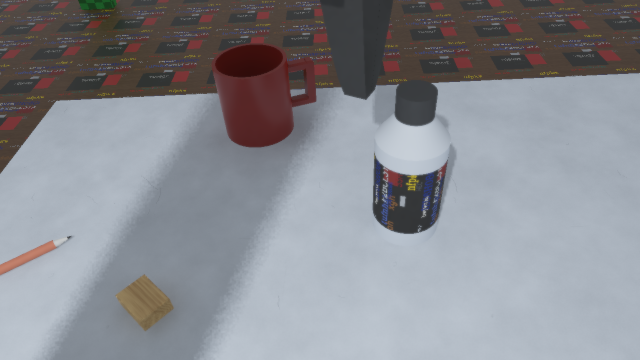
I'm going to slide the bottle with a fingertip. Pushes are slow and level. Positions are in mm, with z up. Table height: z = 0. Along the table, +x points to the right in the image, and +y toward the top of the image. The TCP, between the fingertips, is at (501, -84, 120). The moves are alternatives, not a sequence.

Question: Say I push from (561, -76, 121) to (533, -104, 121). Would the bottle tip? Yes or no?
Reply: Yes

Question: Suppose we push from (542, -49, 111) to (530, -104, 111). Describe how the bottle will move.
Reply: It starts to tip over.

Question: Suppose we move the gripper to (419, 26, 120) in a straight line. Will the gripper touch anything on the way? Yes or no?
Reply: No
